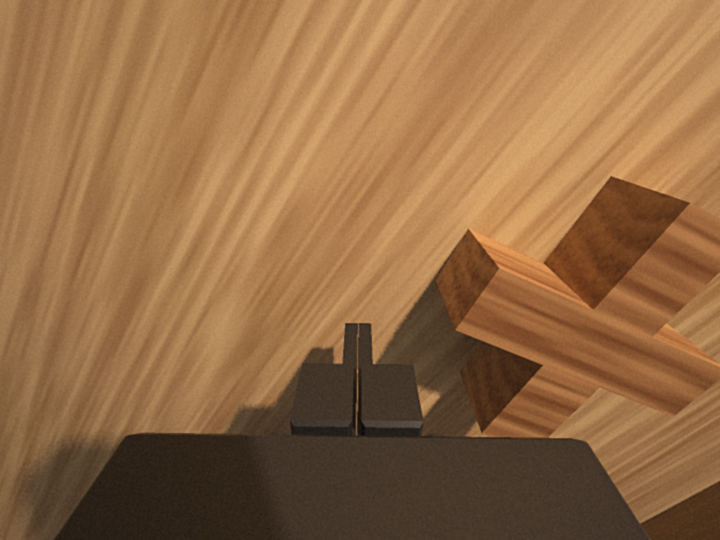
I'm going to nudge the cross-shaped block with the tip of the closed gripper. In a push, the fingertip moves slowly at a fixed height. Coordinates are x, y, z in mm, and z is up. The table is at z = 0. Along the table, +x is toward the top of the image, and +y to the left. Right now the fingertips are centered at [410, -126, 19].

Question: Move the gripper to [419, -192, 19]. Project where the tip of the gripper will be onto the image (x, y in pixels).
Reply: [542, 320]

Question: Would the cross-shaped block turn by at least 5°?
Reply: Yes

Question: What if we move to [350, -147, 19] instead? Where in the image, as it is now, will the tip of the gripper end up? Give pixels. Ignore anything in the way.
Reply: [405, 447]
